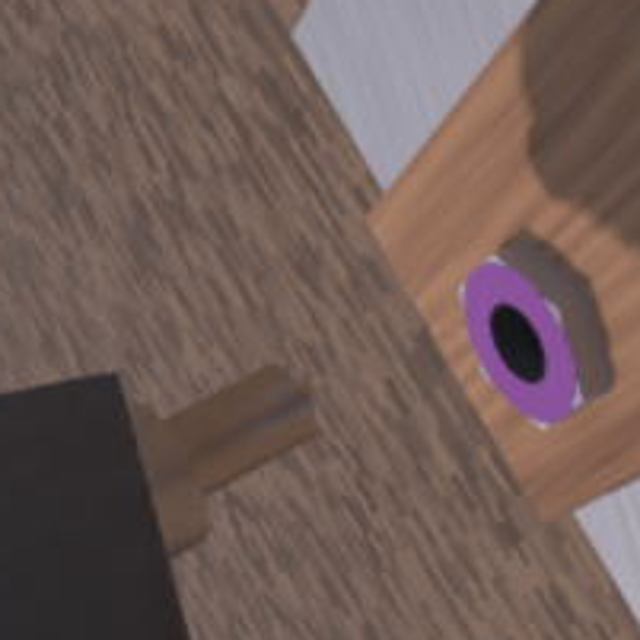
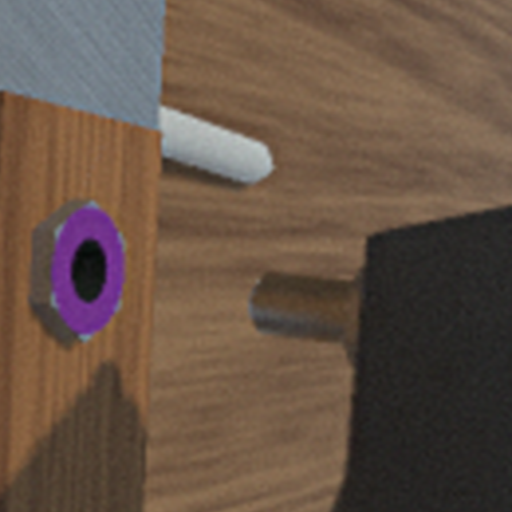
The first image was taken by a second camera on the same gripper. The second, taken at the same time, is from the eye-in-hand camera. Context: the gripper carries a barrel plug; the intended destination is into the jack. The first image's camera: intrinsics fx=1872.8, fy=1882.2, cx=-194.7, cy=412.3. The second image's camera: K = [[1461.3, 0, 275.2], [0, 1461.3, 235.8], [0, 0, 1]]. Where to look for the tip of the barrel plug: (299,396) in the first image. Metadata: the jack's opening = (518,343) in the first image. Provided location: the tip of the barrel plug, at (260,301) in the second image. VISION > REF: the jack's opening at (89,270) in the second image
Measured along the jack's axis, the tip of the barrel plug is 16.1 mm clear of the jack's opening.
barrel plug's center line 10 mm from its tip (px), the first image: (171,465)
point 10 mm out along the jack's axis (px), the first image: (388,402)
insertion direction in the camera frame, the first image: [0.91, -0.39, 0.15]
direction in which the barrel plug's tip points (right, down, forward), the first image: [0.87, -0.43, 0.24]
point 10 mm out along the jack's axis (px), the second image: (186,273)
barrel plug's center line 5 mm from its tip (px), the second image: (310,308)
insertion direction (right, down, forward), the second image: [-0.90, -0.02, 0.44]
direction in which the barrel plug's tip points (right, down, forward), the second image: [-0.86, -0.09, 0.51]
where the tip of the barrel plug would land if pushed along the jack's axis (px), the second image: (102,295)
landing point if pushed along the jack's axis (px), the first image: (511,300)
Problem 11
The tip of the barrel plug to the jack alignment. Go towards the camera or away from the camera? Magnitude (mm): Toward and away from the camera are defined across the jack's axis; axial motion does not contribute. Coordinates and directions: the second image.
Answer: towards, 2.4 mm
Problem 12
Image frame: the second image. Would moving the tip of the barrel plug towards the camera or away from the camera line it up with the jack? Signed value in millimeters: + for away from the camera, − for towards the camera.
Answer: -2.4
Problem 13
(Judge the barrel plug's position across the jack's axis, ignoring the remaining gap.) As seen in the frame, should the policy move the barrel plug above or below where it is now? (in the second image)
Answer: Above
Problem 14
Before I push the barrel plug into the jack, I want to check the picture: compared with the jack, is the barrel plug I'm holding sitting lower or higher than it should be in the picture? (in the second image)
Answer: lower
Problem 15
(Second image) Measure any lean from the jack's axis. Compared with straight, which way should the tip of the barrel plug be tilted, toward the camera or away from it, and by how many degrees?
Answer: Toward the camera, 4°
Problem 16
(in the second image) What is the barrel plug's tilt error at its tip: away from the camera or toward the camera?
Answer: The tip is off by 4° away from the camera.
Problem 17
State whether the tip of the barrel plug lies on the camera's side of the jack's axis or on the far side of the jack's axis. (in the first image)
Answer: camera's side
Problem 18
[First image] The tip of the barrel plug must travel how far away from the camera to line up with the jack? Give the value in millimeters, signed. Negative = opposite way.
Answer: +1.7
